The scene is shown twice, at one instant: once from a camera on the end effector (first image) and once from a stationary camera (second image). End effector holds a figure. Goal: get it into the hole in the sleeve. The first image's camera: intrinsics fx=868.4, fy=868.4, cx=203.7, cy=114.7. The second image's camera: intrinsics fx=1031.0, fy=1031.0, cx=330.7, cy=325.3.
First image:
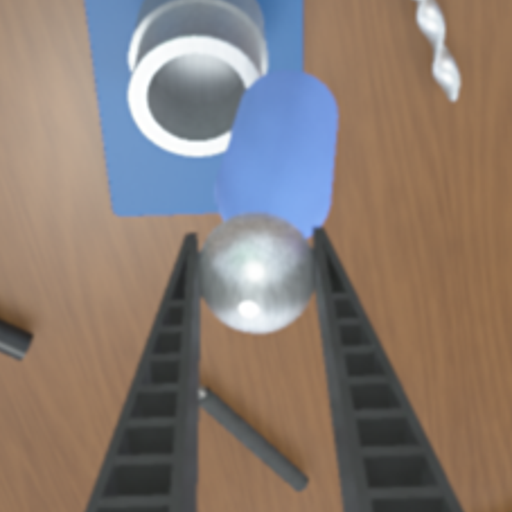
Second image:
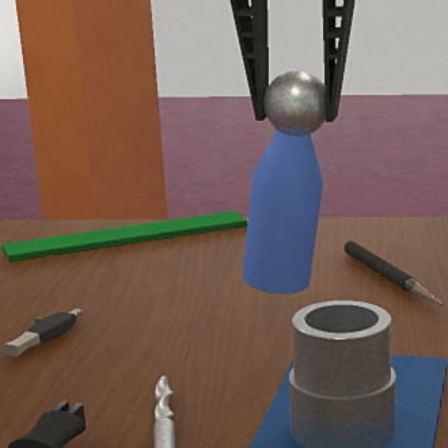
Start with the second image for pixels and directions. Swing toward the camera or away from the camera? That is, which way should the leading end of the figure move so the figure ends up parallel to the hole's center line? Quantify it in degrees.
Toward, 4°
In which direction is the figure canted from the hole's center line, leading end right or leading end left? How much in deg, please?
Left, 8°
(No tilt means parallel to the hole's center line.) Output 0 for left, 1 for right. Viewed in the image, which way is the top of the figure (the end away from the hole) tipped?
1
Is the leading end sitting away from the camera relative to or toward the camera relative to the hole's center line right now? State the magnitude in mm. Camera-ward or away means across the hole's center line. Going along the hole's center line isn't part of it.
Away, 3 mm
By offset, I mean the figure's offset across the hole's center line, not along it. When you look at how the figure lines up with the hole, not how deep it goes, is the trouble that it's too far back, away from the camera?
Yes
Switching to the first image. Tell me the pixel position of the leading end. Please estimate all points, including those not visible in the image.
(288, 114)
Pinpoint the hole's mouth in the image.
(196, 98)
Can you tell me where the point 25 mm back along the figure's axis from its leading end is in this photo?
(279, 157)
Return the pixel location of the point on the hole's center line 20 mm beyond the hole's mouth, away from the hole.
(194, 132)
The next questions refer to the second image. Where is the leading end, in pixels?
(276, 279)
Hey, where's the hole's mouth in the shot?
(341, 318)
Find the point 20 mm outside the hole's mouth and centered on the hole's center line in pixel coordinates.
(341, 272)
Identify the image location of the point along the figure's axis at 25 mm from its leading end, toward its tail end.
(282, 222)
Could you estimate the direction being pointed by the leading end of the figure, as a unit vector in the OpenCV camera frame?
[-0.13, 0.88, 0.45]
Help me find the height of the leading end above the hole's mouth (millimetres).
17 mm
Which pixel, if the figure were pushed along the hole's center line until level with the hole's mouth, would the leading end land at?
(277, 317)
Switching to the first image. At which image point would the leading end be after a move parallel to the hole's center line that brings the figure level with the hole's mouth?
(284, 86)
